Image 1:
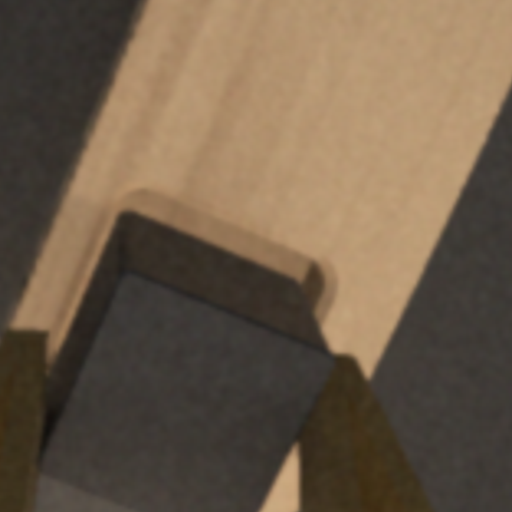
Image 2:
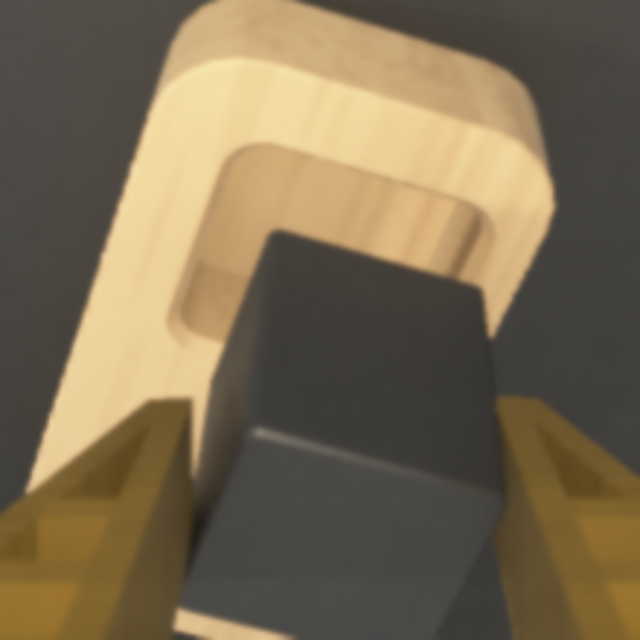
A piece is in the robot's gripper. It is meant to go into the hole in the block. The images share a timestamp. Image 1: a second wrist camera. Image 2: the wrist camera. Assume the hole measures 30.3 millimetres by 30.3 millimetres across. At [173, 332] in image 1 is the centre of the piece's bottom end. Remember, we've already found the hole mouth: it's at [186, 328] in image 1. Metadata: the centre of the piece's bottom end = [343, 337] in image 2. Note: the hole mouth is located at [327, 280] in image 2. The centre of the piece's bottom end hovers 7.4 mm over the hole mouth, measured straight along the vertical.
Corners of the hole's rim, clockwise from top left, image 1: [126, 181], [337, 270], [241, 466], [38, 385]
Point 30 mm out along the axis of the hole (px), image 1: [200, 413]
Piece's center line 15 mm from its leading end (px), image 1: [179, 373]
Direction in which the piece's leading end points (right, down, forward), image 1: [0.05, -0.32, 0.95]
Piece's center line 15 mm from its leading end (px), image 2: [340, 444]
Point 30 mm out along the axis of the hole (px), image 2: [315, 494]
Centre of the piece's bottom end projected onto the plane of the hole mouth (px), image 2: [345, 292]
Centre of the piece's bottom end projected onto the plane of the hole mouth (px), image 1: [171, 314]
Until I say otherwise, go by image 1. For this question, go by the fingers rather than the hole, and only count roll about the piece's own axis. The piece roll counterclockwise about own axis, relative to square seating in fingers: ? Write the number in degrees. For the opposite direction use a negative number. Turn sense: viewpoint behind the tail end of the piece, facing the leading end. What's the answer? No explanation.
-19
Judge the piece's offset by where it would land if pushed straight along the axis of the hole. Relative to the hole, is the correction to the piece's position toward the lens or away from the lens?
Away from the lens
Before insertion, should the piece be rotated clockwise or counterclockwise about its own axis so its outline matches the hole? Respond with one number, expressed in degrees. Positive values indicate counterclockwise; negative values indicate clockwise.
0
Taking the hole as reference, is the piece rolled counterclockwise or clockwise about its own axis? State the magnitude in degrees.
0 degrees
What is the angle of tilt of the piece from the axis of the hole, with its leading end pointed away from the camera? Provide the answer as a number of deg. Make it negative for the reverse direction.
0
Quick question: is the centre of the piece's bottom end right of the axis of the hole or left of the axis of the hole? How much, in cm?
0.17 cm left
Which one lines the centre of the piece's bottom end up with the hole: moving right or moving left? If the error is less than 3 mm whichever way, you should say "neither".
neither
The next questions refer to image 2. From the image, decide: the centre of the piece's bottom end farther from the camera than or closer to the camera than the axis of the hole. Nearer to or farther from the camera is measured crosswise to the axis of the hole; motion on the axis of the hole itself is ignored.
Farther
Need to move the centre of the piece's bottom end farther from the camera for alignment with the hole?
No
